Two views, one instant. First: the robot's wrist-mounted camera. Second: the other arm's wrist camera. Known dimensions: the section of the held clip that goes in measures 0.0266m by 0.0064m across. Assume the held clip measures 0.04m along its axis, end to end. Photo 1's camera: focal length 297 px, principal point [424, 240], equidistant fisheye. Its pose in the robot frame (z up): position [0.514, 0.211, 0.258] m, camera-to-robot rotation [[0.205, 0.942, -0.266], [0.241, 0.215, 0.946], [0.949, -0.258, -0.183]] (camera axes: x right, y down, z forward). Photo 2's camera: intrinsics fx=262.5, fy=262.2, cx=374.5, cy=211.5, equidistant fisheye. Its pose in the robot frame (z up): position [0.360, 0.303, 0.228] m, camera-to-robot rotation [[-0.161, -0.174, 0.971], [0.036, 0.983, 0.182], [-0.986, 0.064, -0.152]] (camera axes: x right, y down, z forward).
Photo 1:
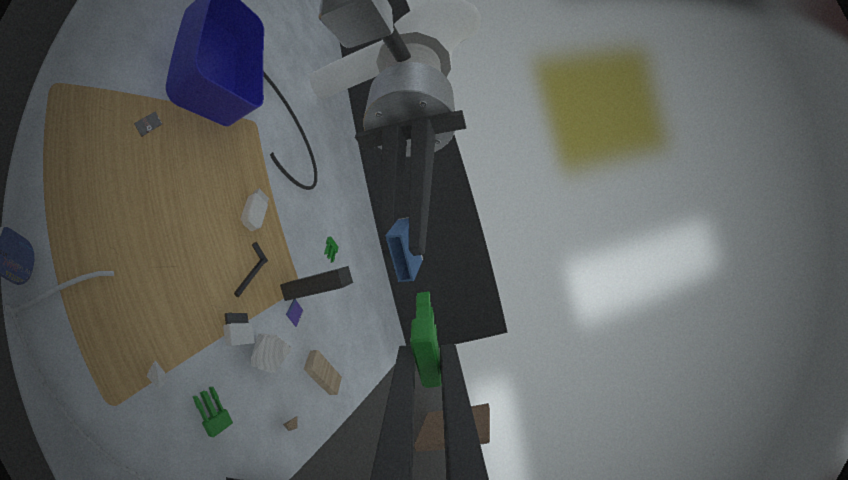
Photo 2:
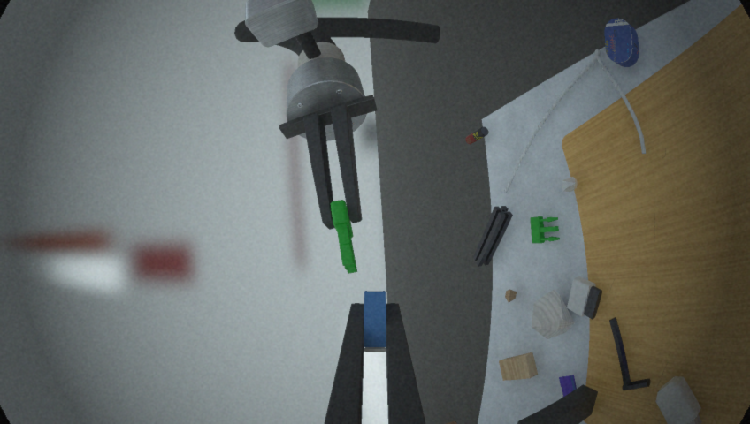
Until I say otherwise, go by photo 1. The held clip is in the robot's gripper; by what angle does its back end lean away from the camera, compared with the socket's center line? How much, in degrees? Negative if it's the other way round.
-6.2
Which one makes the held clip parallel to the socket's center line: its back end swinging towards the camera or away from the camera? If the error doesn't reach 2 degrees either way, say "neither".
Away
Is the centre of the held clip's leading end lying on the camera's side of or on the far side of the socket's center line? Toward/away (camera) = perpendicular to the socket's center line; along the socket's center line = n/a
Far side
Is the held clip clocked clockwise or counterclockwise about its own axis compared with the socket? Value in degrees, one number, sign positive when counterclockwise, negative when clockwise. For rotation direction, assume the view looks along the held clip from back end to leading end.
-2.0
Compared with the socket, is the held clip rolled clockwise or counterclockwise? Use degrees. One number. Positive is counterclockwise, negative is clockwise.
-2.0
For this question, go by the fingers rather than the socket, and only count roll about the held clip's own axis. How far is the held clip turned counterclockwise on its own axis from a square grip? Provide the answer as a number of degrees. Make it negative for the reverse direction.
8.8
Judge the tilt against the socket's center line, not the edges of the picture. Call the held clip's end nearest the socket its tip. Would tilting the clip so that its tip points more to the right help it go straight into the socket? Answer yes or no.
yes
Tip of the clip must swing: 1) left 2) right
2
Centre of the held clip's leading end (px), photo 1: [426, 311]
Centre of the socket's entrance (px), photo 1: [399, 259]
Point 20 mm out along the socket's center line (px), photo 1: [389, 277]
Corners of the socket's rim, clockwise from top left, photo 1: [388, 238], [399, 236], [410, 279], [399, 280]
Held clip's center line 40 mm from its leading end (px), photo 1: [427, 366]
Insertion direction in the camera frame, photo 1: [0.19, -0.41, 0.89]
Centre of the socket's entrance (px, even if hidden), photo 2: [375, 295]
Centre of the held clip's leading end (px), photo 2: [350, 268]
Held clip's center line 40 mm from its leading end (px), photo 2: [340, 210]
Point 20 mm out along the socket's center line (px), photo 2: [375, 257]
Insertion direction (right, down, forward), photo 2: [0.00, 0.90, -0.44]
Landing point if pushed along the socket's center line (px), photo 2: [349, 300]
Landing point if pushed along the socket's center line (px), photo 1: [433, 290]
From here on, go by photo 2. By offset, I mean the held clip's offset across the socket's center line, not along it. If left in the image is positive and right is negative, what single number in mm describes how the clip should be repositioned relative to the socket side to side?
-14 mm
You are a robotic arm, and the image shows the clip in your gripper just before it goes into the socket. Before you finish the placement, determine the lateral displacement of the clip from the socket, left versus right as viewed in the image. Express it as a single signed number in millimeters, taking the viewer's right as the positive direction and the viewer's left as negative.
-14 mm
